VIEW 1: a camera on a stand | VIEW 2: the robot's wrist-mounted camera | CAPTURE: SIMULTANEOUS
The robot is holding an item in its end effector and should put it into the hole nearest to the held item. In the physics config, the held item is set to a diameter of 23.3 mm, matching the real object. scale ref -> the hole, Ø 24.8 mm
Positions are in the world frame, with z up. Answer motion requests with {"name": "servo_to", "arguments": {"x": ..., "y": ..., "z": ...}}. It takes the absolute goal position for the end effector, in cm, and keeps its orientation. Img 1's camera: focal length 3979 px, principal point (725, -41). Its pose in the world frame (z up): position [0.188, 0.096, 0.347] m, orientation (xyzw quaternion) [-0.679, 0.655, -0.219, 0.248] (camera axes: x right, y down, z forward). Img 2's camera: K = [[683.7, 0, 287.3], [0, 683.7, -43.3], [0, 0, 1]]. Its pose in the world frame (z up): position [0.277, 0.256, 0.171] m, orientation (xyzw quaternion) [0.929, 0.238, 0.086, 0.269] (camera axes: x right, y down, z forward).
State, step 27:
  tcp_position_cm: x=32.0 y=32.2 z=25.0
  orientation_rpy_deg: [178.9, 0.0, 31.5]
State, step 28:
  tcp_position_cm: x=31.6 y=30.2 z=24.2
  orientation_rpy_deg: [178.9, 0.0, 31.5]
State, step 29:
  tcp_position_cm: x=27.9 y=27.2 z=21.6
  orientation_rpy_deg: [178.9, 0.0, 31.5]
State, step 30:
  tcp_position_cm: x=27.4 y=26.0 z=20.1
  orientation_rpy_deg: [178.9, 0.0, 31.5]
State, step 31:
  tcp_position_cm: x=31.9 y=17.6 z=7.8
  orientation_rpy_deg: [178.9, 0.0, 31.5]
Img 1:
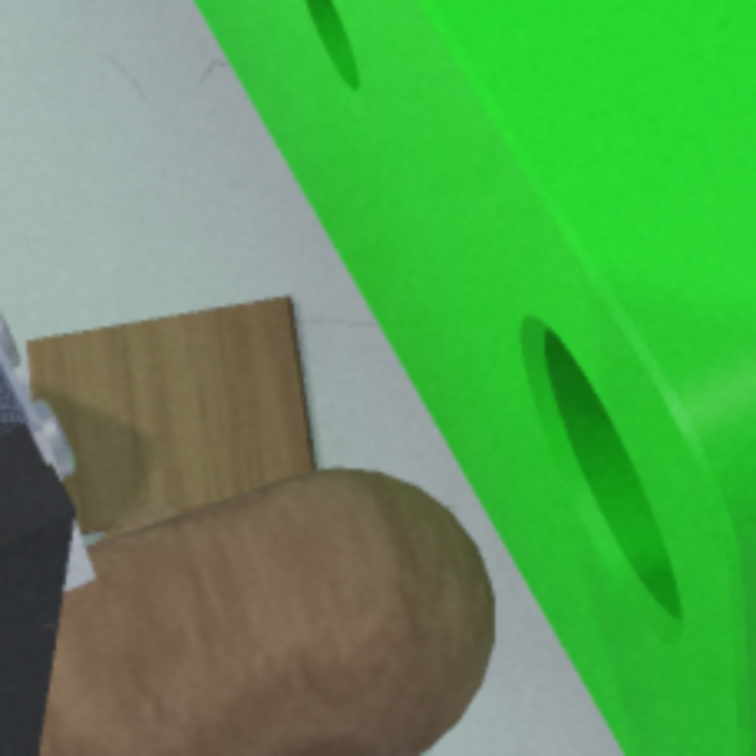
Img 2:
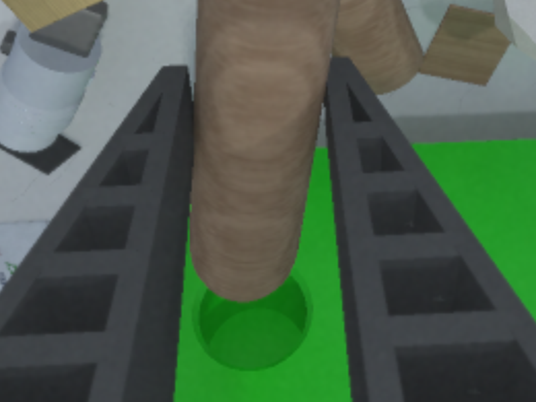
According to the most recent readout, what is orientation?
[178.9, 0.0, 31.5]
